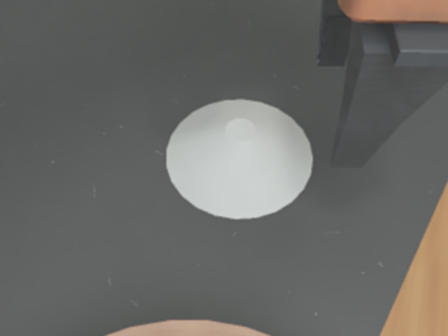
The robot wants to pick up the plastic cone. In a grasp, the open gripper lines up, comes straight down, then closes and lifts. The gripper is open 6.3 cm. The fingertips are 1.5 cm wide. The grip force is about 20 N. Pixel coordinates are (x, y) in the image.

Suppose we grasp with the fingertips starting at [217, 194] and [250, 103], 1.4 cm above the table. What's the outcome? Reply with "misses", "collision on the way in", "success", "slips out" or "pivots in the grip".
slips out
